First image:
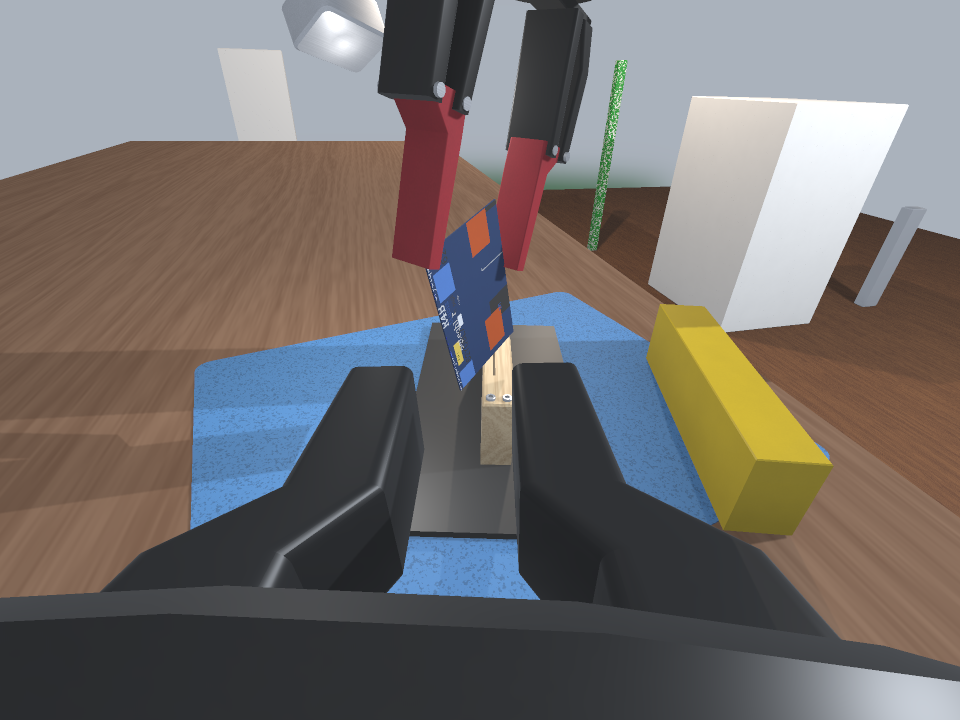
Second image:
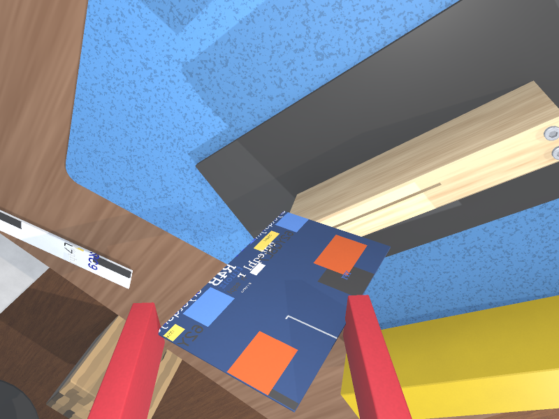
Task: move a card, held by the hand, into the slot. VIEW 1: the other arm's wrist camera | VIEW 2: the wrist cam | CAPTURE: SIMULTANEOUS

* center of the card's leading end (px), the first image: (488, 359)

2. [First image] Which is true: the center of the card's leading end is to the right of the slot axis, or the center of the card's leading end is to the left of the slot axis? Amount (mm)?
left, 3.3 mm

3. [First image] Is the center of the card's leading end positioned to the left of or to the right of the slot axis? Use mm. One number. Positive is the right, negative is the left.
-3.3

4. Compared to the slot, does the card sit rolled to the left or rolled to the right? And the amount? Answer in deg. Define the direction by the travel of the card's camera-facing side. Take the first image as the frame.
left, 36 deg

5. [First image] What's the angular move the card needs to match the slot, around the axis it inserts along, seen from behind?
36 degrees counterclockwise

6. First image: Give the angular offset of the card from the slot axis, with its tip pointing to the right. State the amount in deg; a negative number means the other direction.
10
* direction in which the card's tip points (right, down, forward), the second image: [0.51, -0.48, 0.71]
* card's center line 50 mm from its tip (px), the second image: (278, 296)

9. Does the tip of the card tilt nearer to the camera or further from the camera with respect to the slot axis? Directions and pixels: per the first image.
further

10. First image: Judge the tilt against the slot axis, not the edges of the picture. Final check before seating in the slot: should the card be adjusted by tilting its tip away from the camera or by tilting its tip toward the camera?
It should be adjusted by tilting its tip 14° toward the camera.
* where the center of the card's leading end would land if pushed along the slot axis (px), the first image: (487, 370)
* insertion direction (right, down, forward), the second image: [0.24, -0.55, 0.80]

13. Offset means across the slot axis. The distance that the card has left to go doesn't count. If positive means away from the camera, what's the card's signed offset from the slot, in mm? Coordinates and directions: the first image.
-22.3 mm

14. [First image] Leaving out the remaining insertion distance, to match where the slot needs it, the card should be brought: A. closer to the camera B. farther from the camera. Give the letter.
B
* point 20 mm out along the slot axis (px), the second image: (380, 233)
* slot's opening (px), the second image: (382, 207)
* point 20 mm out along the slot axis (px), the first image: (495, 323)
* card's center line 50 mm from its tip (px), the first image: (474, 290)
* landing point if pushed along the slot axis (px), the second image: (336, 218)
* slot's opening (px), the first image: (493, 351)
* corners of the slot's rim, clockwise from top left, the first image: (492, 332), (494, 332), (495, 374), (493, 374)
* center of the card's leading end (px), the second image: (334, 228)
